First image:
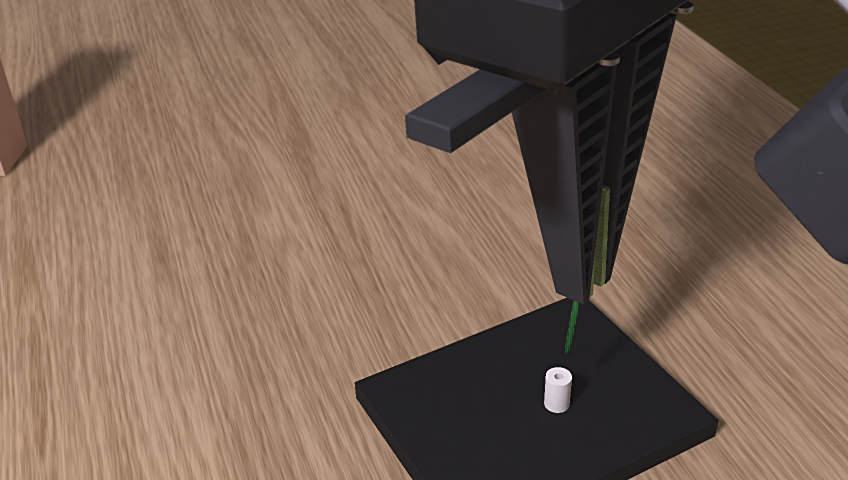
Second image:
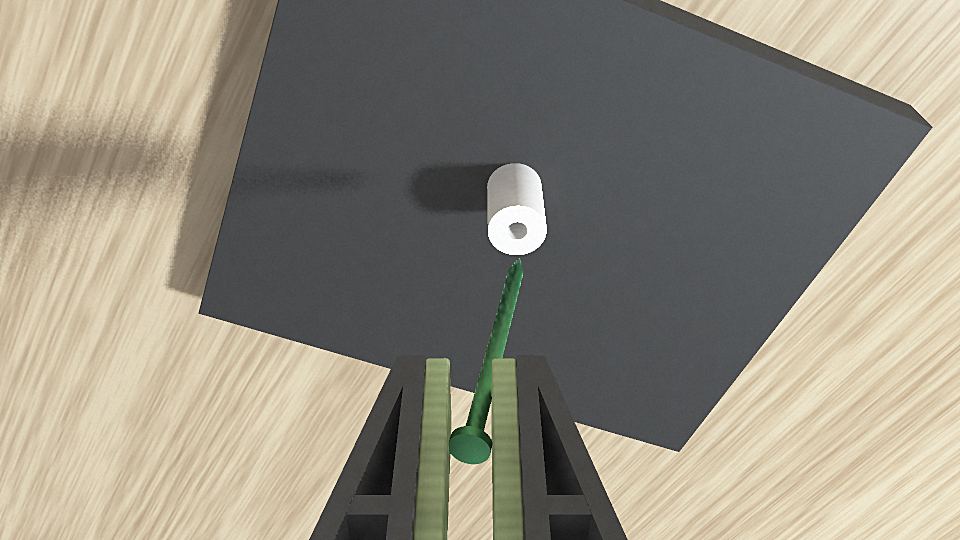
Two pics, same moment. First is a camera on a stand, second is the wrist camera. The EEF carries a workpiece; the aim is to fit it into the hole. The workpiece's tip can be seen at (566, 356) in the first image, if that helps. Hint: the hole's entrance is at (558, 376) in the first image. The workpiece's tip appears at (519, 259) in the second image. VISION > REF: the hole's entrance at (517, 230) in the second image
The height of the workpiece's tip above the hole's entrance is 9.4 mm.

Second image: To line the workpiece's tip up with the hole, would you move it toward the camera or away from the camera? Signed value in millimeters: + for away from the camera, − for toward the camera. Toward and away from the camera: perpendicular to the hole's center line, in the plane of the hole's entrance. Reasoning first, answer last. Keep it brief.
The second image: leading end at (519, 259), hole at (517, 230)
The first image: leading end at (566, 356), hole at (558, 376)
Let g be the gap along the axis, d the offset away from the second image's camera, and s the offset to the right in the second image
s ≈ 0.0 mm
In the second image it looks 3.5 mm out along the axis: 0.54 g + 0.84 d = 3.5
In the first image it looks 1.7 mm across the axis (right is positive): -0.9 d - 0.43 s = 1.7
Solving: g = 9.4 mm, d = -1.9 mm
Answer: +1.9
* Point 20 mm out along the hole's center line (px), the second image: (523, 326)
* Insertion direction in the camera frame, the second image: [0.00, -0.58, 0.81]
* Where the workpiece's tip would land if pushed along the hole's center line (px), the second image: (516, 218)
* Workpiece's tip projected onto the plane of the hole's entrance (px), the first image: (564, 379)
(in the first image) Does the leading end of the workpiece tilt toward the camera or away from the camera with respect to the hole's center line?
Toward
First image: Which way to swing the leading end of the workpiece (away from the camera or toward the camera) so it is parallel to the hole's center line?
Away
